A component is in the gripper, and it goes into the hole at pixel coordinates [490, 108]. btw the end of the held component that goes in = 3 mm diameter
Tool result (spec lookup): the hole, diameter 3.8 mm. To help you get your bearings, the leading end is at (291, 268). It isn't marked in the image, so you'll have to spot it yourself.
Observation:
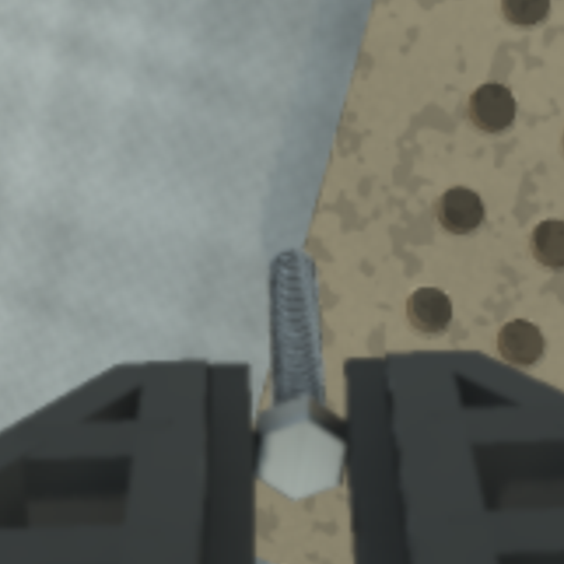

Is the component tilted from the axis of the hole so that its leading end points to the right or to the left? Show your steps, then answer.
Leading end at (291, 268)
20 mm back along its center line: (299, 444)
If it were straight, that would be at (171, 355)
The difference has a component of 118.6 px to the right
At about 18.78 px/mm, that's 118.6 / 18.78 = 6.3 mm
Its back end leans asin(6.3 / 20) = 18° that way, so its leading end points to the left
Answer: Left
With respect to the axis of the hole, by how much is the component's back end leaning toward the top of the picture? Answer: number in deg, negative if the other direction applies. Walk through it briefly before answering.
Leading end at (291, 268)
20 mm back along its center line: (299, 444)
If it were straight, that would be at (171, 355)
The difference has a component of 85.9 px toward the bottom of the picture
At about 18.93 px/mm, that's 85.9 / 18.93 = 4.5 mm
Its back end leans asin(4.5 / 20) = 13° that way, so its leading end points toward the top of the picture
Answer: -13
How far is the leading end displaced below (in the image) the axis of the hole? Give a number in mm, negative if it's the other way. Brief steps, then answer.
Leading end at (291, 268), hole at (490, 108)
Gap along the axis ≈ 40.5 mm
Pushed straight in, it lands at (452, 153)
Its miss has a component of 47.5 px toward the bottom of the picture
Scale that way ≈ 13.07 px/mm
Offset = 47.5 / 13.07 = 3.6 mm
Answer: +3.6
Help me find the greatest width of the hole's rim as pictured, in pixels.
50
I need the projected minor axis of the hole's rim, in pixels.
49
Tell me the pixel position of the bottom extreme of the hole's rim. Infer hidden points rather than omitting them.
(489, 133)
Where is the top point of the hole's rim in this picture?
(491, 83)
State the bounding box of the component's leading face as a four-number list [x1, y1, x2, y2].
[266, 246, 317, 291]
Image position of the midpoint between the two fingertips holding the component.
(298, 415)
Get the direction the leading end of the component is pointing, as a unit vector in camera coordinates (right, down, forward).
[-0.01, -0.51, 0.86]
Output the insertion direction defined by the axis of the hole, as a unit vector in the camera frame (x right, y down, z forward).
[0.32, -0.28, 0.90]
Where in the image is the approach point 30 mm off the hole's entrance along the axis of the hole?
(386, 179)
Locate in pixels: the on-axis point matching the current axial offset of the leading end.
(339, 211)
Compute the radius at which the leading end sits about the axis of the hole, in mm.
4.6
